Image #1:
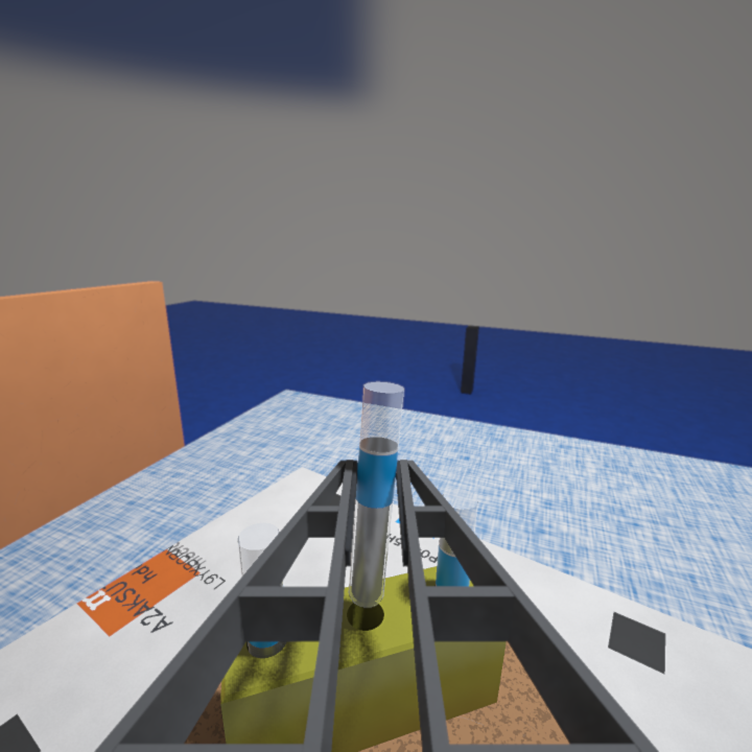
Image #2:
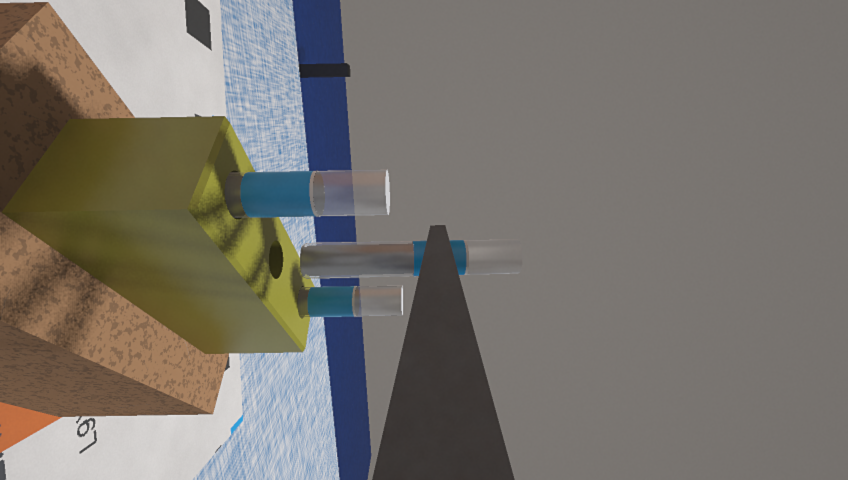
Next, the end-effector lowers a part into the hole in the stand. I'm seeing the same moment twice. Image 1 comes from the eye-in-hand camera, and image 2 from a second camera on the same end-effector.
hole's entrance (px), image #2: (276, 259)
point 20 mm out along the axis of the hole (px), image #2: (342, 258)
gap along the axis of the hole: 8.3 mm

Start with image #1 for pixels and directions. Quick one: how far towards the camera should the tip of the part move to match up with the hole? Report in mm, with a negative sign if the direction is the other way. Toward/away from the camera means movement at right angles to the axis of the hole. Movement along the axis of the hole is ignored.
-0.7

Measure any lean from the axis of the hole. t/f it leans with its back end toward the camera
false

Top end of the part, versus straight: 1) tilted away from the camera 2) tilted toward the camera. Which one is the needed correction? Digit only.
2
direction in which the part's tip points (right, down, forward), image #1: [-0.08, 0.97, 0.24]
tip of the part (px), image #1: (365, 595)
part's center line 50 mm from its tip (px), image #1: (379, 442)

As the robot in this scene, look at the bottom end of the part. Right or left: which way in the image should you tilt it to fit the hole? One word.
right
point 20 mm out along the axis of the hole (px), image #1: (366, 562)
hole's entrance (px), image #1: (365, 614)
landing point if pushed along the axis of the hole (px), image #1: (365, 616)
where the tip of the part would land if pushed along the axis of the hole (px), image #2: (275, 261)
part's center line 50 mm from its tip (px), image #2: (467, 257)
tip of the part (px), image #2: (303, 260)
